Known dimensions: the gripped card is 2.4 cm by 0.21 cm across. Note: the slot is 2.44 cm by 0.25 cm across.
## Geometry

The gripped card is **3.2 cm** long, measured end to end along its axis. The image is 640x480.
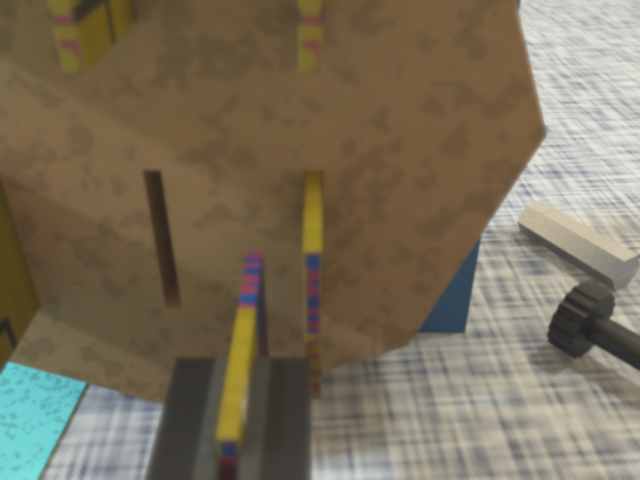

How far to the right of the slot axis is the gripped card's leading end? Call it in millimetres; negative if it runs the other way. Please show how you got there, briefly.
Leading end at (259, 318), slot at (163, 243)
Gap along the axis ≈ 5.2 mm
Pushed straight in, it lands at (262, 296)
Its miss has a component of 108.0 px right
Scale that way ≈ 6.66 px/mm
Offset = 108.0 / 6.66 = 16.2 mm
Final answer: 16.2

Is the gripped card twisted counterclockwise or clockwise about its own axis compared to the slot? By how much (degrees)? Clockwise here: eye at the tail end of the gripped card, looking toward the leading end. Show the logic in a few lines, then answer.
Across its leading end, its midline runs from (252, 318) to (266, 318)
Matched to the slot, that would run from (252, 318) to (266, 318)
So it's rolled about 0°
Final answer: 0°

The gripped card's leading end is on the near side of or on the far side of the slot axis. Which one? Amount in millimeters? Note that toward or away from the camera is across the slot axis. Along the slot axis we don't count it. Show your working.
Leading end at (259, 318), slot at (163, 243)
Gap along the axis ≈ 5.2 mm
Pushed straight in, it lands at (262, 296)
Its miss has a component of 29.6 px to the far side
Scale that way ≈ 5.26 px/mm
Offset = 29.6 / 5.26 = 5.6 mm
Final answer: 5.6 mm to the far side
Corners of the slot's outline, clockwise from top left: (142, 169), (160, 169), (182, 308), (166, 308)
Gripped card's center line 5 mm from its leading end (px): (257, 340)
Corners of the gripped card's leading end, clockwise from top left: (247, 251), (262, 251), (270, 376), (257, 376)
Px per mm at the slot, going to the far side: 5.5
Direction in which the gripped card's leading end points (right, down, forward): [0.00, -0.55, 0.84]
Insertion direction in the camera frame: [0.00, -0.55, 0.83]
